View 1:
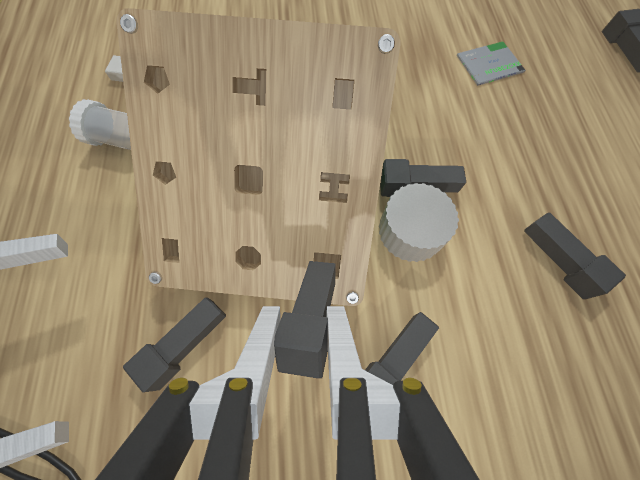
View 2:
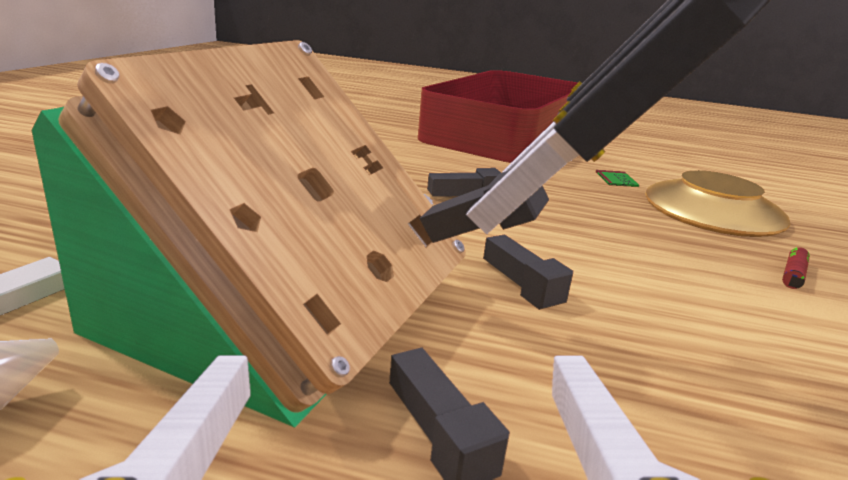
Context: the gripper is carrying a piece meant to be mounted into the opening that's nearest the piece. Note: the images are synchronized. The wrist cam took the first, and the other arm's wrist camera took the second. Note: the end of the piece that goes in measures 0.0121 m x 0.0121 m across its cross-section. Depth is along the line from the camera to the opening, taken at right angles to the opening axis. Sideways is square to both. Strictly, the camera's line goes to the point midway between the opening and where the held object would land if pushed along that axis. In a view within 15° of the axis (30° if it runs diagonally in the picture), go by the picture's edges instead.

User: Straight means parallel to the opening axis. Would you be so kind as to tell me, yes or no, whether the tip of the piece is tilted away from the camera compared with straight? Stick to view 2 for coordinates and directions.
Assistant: Yes
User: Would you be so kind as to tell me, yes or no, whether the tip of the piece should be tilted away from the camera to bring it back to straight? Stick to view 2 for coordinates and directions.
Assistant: No
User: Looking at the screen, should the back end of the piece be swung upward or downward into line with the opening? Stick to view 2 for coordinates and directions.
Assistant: upward
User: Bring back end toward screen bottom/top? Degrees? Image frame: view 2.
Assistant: Toward screen top, 15°
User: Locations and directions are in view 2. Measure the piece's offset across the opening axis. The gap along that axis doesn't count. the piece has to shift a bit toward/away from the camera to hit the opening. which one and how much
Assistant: away, 1 mm
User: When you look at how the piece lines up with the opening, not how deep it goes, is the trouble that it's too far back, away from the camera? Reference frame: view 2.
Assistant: No
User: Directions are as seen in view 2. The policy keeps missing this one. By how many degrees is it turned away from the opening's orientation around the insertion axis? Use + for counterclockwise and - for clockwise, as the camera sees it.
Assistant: 5°
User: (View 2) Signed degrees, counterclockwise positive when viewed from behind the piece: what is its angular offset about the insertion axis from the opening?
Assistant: +5
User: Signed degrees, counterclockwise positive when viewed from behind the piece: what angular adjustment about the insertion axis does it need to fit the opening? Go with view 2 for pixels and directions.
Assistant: -5
